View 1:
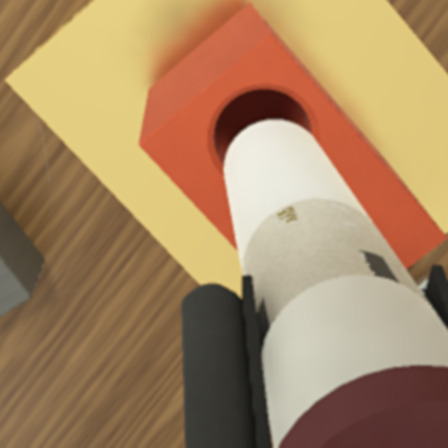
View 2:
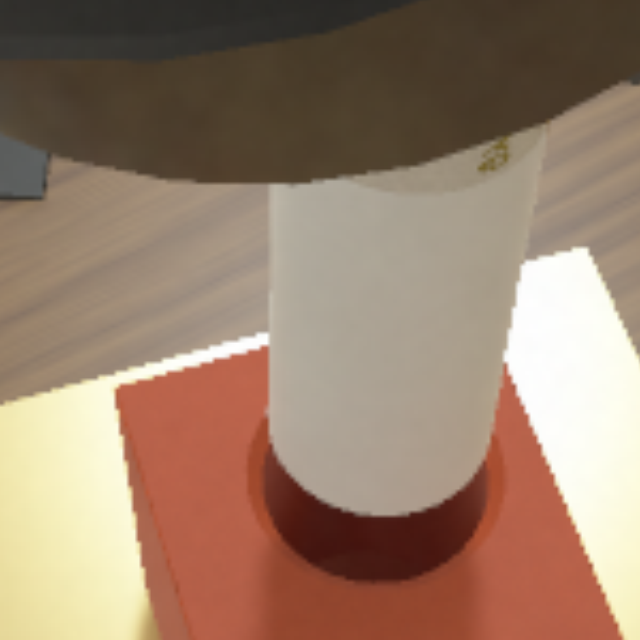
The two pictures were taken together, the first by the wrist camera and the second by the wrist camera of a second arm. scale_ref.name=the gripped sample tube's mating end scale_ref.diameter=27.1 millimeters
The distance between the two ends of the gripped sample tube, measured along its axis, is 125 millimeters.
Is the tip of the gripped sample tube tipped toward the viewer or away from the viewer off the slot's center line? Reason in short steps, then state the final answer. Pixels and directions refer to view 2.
If it were straight, the gripped sample tube would be seen about 29° from end-on
It's seen about 32° from end-on
Its tail end leans 32 - 29 = 3° away from the viewer, so its tip points toward the viewer
Answer: toward

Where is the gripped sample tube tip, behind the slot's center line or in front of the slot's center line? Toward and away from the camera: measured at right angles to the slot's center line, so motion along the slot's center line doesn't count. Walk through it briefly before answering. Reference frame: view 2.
View 2: tip at (378, 422), slot at (375, 472)
View 1: tip at (273, 167), slot at (263, 138)
Let g be the gap along the axis, d the offset away from view 2's camera, and s the offset to the right in view 2
s ≈ 0.1 mm
In view 2 it looks 6.1 mm out along the axis: 0.46 g + 0.89 d = 6.1
In view 1 it looks 8.3 mm out along the axis: 0.34 g - 0.94 d - 0.01 s = 8.3
Solving: g = 17.9 mm, d = -2.4 mm
Answer: in front
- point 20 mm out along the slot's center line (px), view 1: (271, 162)
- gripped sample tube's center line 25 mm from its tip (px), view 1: (287, 199)
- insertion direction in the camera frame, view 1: [0.00, -0.20, 0.98]
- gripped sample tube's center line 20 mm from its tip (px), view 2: (388, 329)
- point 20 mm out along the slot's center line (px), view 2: (379, 397)
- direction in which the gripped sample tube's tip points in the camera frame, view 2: [0.04, 0.57, 0.82]
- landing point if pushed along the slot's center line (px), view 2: (374, 489)
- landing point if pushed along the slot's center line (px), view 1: (266, 145)
